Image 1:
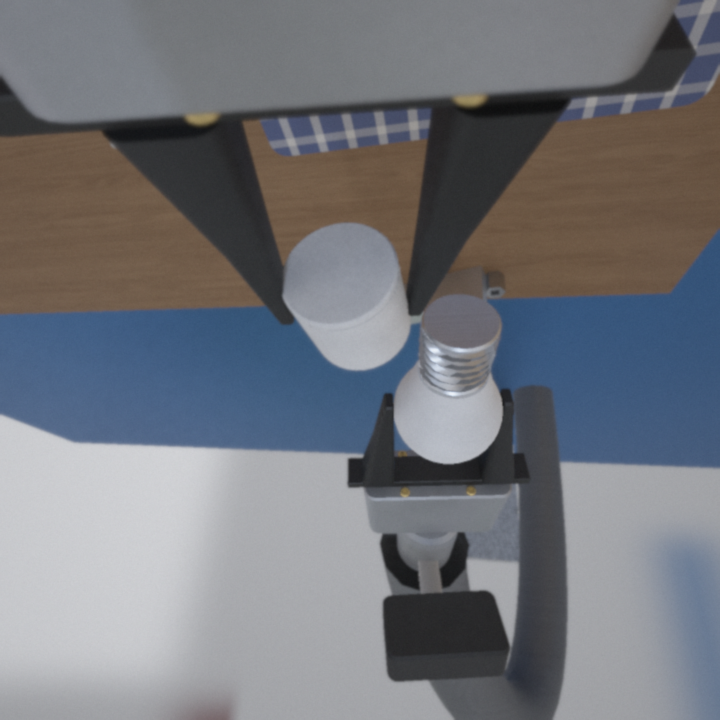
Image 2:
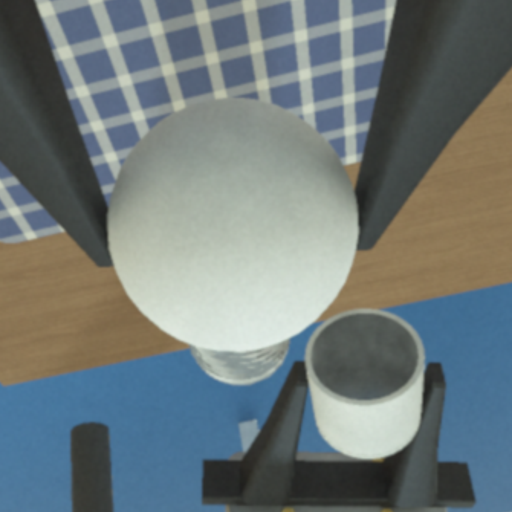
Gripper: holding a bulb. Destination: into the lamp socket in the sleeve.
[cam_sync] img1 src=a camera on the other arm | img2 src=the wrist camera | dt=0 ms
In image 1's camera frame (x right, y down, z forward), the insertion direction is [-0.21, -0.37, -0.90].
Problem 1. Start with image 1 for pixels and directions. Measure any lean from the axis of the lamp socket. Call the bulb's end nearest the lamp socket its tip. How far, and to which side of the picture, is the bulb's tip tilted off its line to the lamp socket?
9.5° to the right
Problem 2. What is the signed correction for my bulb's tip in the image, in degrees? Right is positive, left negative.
-9.5°
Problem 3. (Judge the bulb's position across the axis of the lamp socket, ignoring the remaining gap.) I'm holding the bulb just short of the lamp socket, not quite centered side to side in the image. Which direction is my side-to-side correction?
Leftward.
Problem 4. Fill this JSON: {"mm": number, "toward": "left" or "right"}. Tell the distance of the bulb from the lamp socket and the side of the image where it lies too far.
{"mm": 30, "toward": "right"}
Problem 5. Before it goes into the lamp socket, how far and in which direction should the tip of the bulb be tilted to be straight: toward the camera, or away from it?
14.6° toward the camera
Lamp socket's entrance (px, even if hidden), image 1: [361, 324]
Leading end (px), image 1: [461, 320]
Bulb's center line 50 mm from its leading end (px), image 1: [447, 403]
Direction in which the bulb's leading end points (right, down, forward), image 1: [-0.08, -0.61, -0.79]
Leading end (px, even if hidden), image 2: [239, 338]
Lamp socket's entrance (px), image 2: [363, 354]
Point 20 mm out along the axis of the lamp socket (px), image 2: [360, 306]
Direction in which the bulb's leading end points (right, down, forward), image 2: [0.04, 0.38, 0.93]
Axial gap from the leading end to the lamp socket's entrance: 11 mm
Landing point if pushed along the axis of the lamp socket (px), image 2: [246, 361]
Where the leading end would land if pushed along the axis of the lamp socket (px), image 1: [461, 303]
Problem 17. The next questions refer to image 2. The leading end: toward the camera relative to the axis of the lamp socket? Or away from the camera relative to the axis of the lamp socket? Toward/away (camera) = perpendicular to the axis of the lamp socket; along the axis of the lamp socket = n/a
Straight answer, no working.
Away
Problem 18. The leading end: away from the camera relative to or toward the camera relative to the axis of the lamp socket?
Away
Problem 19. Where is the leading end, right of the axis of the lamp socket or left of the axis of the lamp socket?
Left
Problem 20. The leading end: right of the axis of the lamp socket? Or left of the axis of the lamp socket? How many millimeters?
Left, 30 mm
